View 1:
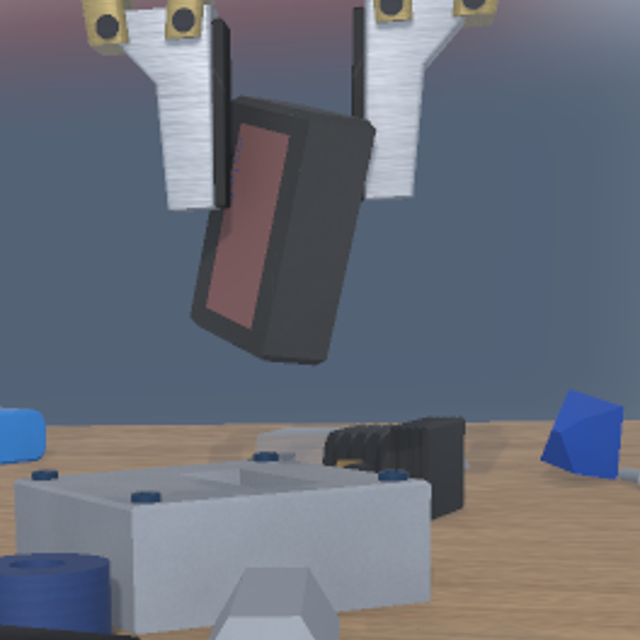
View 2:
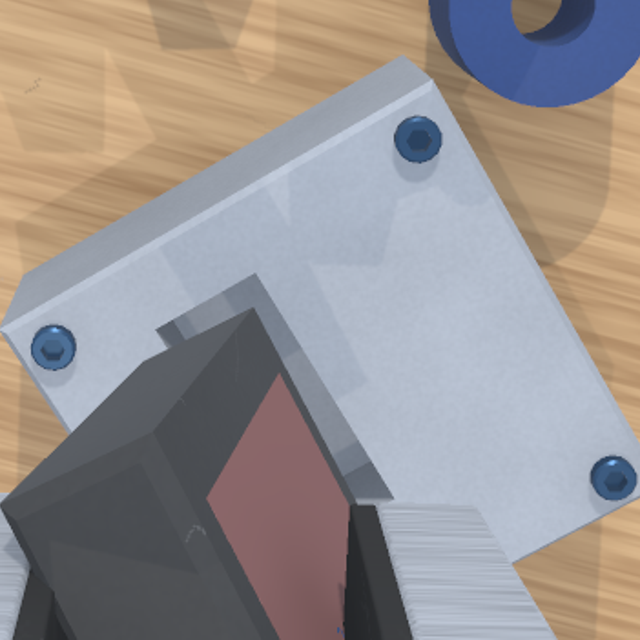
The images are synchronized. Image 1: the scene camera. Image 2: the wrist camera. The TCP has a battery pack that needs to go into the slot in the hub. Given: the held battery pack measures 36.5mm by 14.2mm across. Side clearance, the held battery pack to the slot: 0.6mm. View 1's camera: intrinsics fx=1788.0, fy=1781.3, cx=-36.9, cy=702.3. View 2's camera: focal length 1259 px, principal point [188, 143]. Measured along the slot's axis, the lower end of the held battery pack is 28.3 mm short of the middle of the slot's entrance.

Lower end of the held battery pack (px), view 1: [254, 344]
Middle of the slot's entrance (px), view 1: [248, 478]
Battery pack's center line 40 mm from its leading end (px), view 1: [294, 146]
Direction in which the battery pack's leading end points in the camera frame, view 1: [-0.14, 0.92, 0.37]
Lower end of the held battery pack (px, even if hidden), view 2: [276, 475]
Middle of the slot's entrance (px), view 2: [276, 415]
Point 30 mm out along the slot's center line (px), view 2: [292, 526]
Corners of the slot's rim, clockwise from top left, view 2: [155, 329], [255, 272], [394, 498], [296, 551]
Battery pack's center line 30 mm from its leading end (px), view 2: [224, 590]
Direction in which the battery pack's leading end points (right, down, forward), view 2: [0.22, -0.09, 0.97]
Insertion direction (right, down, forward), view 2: [0.01, -0.20, 0.98]
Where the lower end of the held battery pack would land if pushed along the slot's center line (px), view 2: [264, 378]
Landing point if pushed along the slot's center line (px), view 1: [255, 480]
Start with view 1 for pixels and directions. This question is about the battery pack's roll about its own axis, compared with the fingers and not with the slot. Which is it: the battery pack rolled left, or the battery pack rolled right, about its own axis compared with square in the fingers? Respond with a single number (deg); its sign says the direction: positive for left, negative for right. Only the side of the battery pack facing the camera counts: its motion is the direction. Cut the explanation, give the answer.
-30
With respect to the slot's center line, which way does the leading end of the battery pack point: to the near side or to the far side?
Far side
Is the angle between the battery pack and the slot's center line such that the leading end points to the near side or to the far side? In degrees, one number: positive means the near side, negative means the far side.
-7
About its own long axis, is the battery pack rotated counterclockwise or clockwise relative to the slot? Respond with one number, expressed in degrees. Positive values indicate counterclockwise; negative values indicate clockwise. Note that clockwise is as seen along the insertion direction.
-2
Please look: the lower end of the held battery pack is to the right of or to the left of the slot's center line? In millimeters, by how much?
Right, 1 mm
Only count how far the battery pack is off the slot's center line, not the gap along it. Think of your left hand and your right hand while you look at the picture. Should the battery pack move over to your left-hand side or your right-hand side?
It should move over to the left-hand side.
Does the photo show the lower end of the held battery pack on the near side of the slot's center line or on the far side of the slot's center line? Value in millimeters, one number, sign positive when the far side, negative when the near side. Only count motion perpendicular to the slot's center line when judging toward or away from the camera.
-5
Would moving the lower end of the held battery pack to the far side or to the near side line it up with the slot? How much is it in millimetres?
Far side, 5 mm
